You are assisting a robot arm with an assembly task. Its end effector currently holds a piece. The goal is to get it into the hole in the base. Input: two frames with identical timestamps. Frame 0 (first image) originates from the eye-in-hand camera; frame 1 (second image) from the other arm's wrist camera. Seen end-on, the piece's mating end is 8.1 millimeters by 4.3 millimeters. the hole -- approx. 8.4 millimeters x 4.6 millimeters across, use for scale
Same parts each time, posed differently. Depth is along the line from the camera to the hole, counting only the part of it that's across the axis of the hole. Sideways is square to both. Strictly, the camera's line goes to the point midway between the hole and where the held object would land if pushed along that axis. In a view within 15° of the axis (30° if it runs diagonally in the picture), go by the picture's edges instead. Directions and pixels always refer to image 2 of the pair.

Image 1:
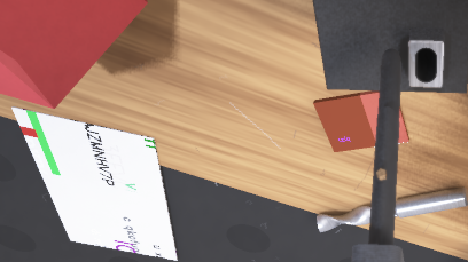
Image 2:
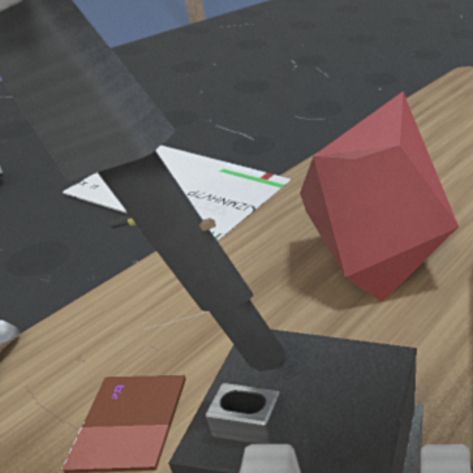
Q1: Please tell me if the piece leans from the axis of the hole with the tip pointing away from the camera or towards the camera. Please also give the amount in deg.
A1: towards, 10°

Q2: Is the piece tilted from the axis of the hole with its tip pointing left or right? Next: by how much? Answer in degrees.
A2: right, 19°

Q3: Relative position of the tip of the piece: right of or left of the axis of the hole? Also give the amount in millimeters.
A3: right, 6.6 mm

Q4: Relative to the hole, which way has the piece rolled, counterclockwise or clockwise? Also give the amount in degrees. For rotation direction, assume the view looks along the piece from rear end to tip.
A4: 0°

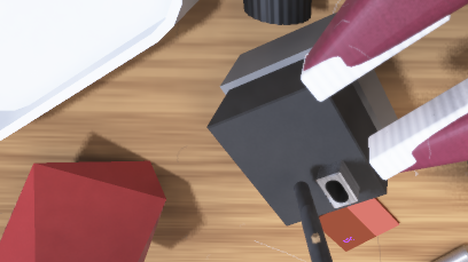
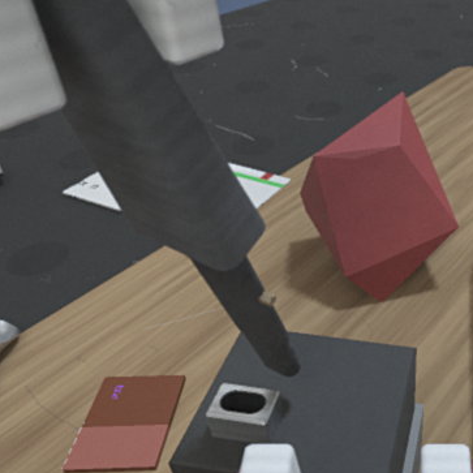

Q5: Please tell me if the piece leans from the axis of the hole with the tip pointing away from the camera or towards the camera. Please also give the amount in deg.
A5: away, 17°

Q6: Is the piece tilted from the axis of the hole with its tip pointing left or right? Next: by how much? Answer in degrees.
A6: right, 10°

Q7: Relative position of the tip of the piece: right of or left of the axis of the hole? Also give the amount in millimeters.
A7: right, 8.8 mm

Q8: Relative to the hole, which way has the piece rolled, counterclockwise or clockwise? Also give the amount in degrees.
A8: clockwise, 19°

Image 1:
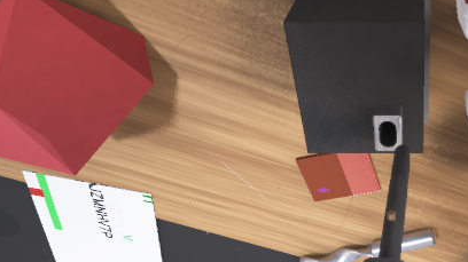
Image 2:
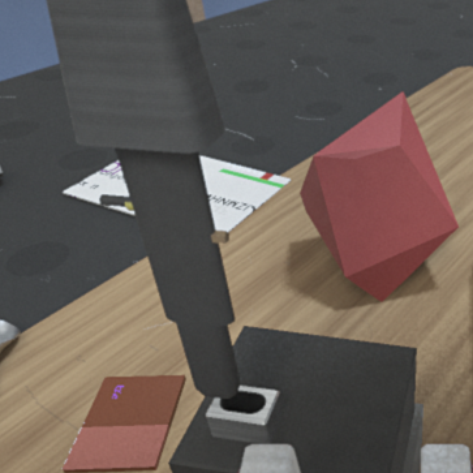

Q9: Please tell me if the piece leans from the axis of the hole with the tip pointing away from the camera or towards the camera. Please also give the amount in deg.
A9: towards, 3°

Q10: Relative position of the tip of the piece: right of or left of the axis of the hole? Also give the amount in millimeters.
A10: left, 3.4 mm

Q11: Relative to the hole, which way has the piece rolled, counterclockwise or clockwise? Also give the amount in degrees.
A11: 0°

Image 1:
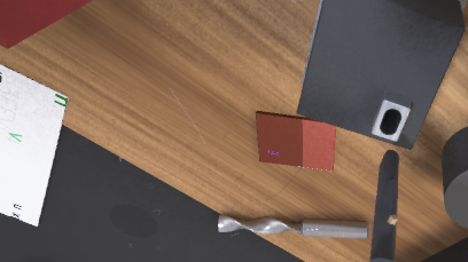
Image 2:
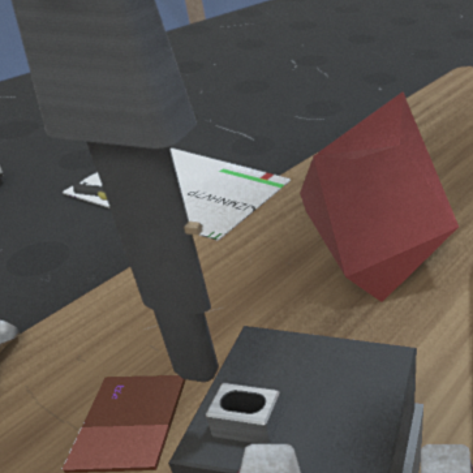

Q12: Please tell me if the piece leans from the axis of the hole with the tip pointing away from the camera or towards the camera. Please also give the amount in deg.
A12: 0°

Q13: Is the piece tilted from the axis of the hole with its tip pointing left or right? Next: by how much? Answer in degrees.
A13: 0°

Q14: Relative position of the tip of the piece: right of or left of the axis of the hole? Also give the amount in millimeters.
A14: left, 6.2 mm

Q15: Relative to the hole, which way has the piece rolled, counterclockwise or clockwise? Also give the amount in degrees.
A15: clockwise, 1°

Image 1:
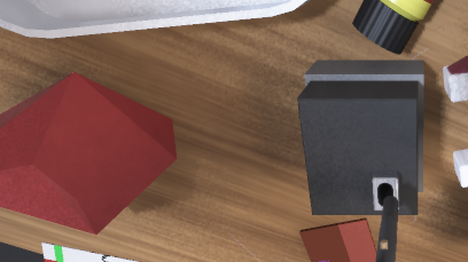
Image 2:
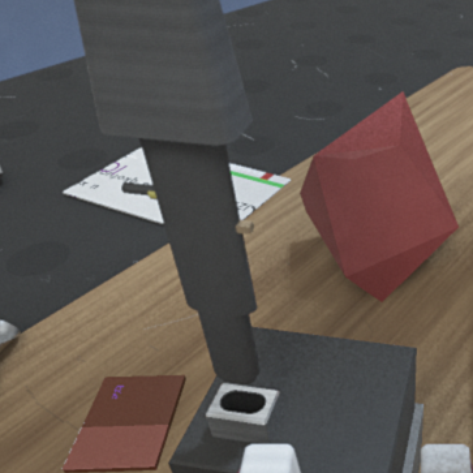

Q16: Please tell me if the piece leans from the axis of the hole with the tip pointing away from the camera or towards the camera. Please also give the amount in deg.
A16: 0°

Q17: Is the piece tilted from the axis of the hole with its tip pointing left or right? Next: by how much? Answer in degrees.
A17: 0°

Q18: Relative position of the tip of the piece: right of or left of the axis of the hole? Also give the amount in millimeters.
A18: right, 0.4 mm

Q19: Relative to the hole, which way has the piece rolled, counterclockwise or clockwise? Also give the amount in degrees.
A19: 0°

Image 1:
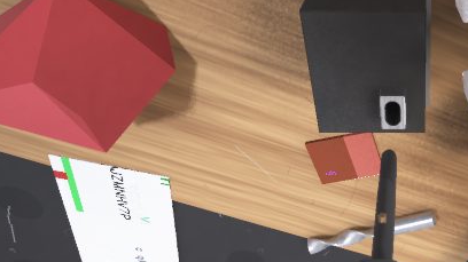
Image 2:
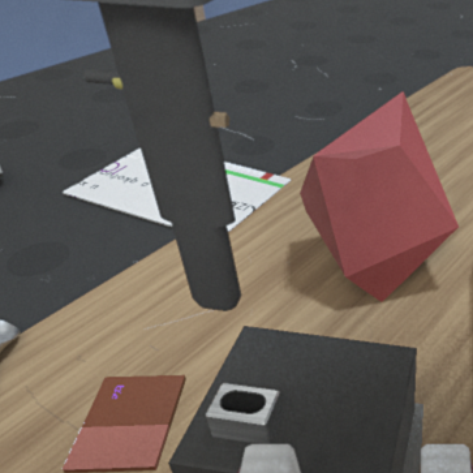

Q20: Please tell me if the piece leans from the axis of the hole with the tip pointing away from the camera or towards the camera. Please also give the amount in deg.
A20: 0°

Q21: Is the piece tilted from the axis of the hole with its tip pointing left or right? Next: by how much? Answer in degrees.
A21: 0°

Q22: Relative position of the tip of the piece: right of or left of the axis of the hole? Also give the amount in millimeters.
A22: 0.0 mm

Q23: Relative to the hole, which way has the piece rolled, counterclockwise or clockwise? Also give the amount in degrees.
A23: 0°
